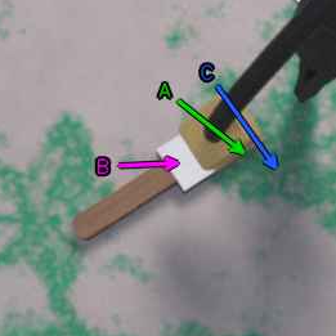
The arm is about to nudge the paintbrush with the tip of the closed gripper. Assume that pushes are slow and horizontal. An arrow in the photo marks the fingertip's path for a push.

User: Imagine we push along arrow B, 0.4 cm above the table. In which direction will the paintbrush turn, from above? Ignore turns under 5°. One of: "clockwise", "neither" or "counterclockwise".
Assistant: neither
